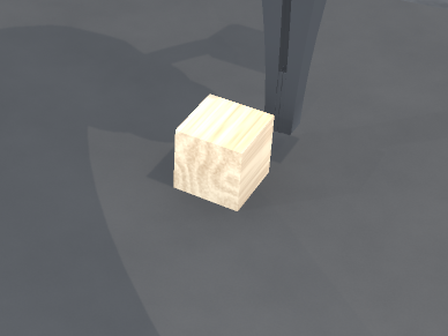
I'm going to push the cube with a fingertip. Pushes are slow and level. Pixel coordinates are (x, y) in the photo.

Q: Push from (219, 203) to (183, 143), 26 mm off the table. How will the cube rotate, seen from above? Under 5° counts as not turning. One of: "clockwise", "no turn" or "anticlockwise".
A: clockwise
